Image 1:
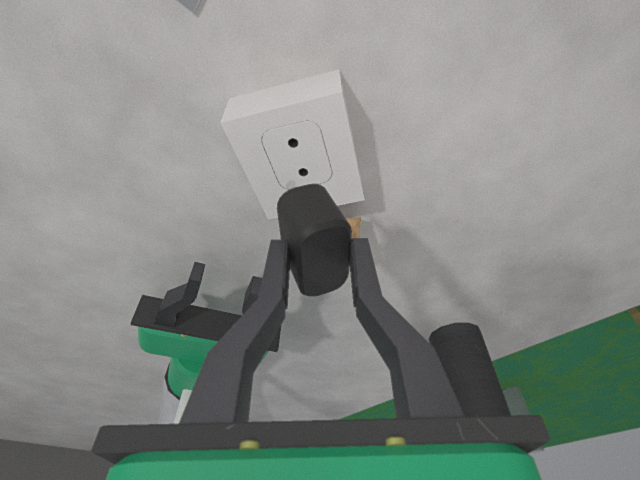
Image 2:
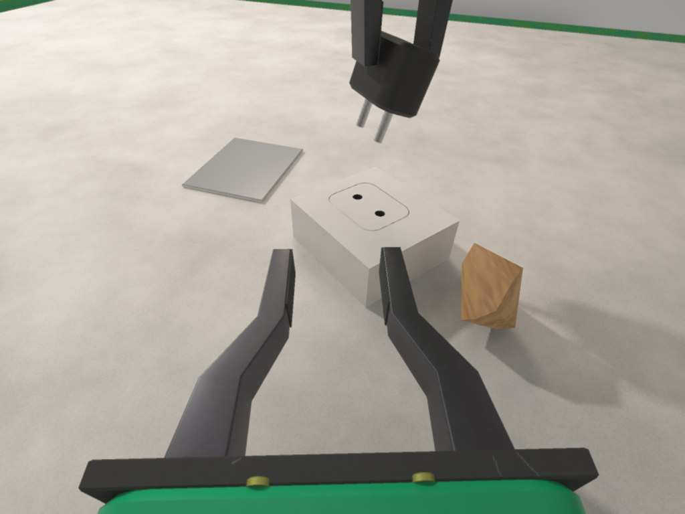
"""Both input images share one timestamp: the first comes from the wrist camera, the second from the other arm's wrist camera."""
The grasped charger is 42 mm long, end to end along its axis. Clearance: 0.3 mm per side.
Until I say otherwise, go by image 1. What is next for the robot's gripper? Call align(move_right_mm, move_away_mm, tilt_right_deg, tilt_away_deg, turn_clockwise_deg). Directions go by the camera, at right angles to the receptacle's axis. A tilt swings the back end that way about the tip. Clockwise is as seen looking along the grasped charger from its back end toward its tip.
align(2.0, 3.0, -20, 4, -14)
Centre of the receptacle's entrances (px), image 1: (298, 158)
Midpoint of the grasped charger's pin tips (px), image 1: (292, 201)
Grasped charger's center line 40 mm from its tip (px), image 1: (323, 260)
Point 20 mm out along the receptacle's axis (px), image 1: (297, 180)
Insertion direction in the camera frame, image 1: [-0.02, -0.73, 0.68]
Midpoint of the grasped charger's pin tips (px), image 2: (368, 134)
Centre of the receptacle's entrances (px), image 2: (368, 205)
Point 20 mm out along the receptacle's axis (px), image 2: (371, 172)
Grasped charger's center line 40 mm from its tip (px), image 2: (401, 45)
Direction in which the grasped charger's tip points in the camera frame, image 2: [-0.33, 0.80, 0.51]
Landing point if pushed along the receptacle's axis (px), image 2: (363, 202)
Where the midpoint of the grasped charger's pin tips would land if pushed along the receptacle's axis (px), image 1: (295, 153)
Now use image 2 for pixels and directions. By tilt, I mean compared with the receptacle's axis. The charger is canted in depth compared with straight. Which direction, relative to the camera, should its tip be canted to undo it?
Away from the camera
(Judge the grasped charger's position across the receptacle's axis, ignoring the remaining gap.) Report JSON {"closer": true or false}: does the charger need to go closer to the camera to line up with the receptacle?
{"closer": true}
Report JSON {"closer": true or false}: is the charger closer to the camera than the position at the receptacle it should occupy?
{"closer": false}
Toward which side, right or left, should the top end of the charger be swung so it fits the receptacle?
left
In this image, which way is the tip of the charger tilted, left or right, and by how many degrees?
Left, 17 degrees
